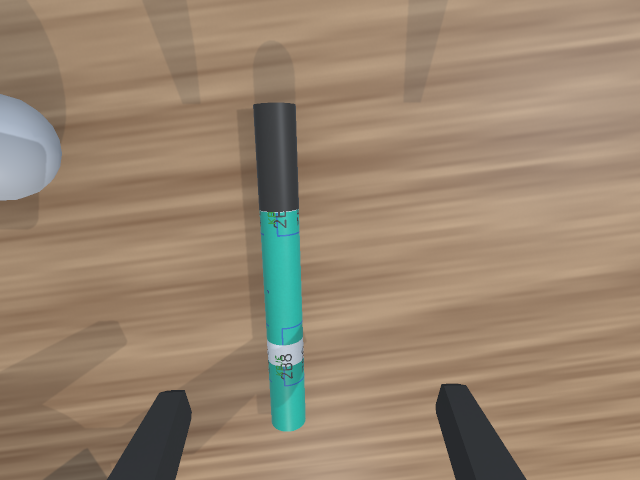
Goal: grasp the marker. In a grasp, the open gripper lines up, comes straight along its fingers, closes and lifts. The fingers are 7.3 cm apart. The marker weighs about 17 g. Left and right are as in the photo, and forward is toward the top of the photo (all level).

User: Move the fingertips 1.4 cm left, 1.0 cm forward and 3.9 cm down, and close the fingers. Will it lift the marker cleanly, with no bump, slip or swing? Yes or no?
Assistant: No

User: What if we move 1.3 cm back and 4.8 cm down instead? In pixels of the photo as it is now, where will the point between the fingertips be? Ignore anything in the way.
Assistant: (313, 351)
